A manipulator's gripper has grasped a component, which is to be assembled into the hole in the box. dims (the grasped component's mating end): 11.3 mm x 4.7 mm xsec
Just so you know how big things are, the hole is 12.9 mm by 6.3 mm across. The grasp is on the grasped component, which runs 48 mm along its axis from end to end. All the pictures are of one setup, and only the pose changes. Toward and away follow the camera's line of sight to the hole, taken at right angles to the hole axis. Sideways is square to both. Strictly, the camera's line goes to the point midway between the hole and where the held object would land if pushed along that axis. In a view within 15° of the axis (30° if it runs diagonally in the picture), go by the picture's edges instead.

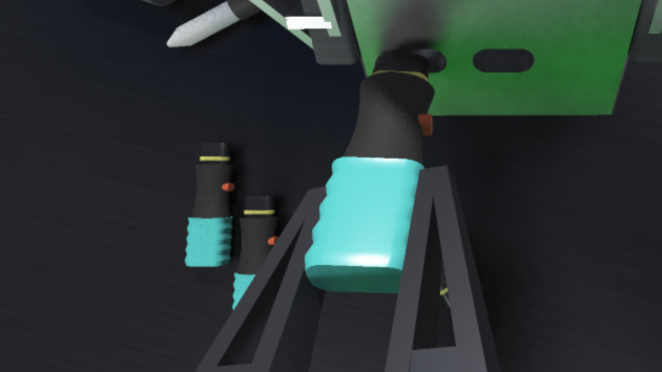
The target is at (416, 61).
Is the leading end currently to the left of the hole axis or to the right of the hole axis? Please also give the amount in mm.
left, 2.6 mm
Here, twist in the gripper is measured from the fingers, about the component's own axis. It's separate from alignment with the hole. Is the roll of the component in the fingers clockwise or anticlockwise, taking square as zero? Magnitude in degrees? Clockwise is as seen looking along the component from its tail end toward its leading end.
clockwise, 19.1°
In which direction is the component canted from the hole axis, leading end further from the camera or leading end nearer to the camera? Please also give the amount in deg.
0.0°
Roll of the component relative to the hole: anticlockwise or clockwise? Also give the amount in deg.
clockwise, 3.6°

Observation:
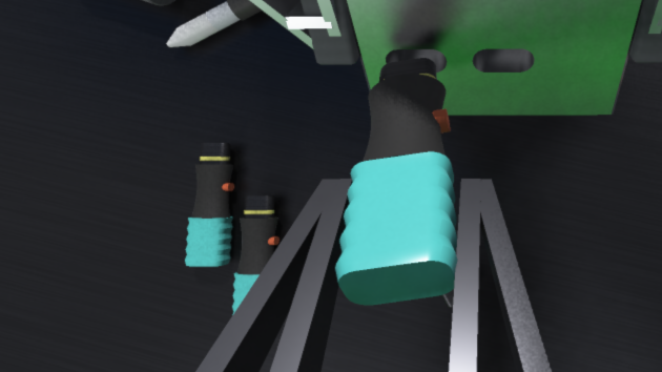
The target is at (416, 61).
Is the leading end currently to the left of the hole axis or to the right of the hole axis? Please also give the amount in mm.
left, 1.2 mm
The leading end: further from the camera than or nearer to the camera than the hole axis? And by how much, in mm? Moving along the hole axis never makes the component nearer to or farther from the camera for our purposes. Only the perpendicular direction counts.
nearer, 1.1 mm
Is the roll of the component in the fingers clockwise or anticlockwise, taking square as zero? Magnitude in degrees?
anticlockwise, 5.3°
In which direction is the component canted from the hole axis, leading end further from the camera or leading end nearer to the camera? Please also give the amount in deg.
further, 7.0°
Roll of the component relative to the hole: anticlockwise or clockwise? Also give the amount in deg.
anticlockwise, 5.0°

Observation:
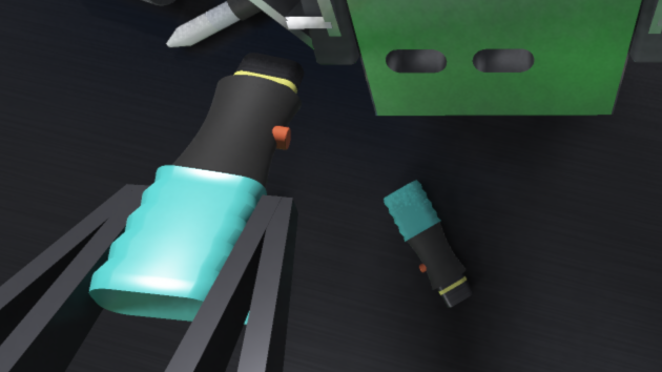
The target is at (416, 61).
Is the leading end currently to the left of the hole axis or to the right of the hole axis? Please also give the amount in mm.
left, 25.6 mm
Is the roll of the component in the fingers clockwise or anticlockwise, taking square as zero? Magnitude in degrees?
clockwise, 11.8°
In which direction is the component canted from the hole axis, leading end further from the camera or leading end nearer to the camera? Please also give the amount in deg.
0.0°
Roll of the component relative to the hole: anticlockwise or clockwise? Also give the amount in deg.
clockwise, 16.2°

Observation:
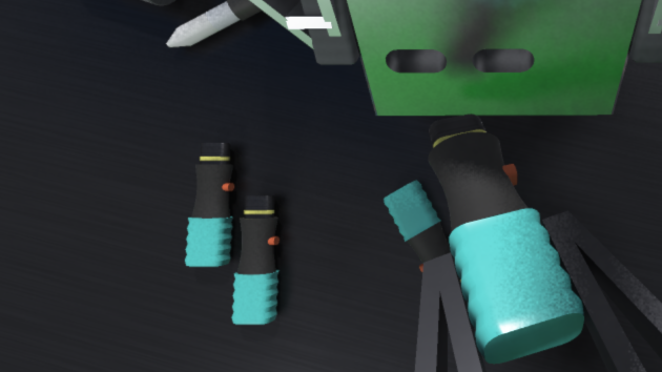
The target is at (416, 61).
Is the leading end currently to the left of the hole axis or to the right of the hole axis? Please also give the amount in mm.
right, 9.6 mm
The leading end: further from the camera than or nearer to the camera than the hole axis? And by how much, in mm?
further, 7.8 mm
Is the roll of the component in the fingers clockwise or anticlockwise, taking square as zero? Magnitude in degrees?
clockwise, 8.8°
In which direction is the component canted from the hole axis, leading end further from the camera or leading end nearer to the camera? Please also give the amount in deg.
further, 10.5°
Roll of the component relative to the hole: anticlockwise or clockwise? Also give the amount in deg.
anticlockwise, 0.2°
